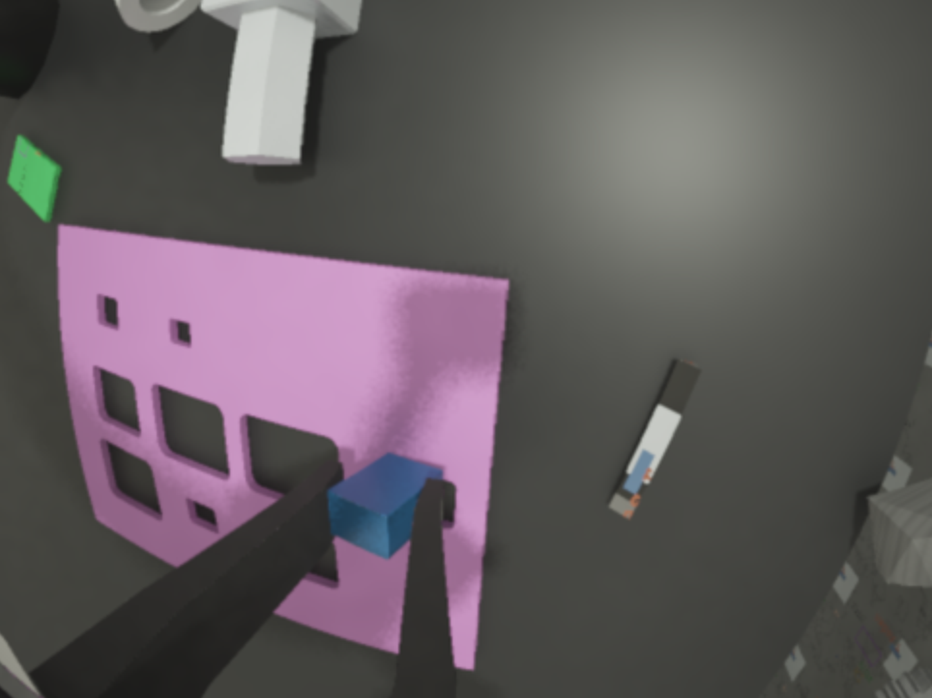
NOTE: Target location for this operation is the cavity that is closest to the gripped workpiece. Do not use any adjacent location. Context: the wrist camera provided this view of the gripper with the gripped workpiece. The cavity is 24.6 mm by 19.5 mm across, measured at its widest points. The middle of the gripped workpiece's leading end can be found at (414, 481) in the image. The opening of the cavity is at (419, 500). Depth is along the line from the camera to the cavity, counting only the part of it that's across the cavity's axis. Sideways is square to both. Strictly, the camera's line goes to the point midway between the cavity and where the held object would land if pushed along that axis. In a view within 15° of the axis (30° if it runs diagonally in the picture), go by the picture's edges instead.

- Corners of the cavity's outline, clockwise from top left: (383, 467), (457, 482), (454, 530), (384, 515)
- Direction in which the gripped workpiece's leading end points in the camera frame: [0.34, -0.05, 0.94]
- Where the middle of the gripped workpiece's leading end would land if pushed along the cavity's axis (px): (417, 477)
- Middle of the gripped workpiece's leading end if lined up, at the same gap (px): (416, 503)
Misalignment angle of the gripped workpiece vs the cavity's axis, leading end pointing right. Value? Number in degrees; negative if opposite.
12
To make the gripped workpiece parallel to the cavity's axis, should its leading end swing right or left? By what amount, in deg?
Left, 12°
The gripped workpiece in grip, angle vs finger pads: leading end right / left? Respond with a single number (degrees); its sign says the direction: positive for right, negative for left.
19
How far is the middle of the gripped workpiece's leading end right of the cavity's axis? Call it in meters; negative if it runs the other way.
-0.004
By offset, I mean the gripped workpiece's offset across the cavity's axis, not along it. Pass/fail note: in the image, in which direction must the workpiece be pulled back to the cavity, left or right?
Right
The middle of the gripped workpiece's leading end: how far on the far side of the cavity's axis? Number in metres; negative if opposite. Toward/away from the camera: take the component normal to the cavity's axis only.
-0.007
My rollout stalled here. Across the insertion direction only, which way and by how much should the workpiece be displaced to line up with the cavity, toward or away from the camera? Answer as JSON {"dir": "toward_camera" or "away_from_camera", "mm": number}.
{"dir": "away_from_camera", "mm": 7}
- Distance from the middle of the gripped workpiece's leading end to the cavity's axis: 0.009 m
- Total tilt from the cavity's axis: 14°
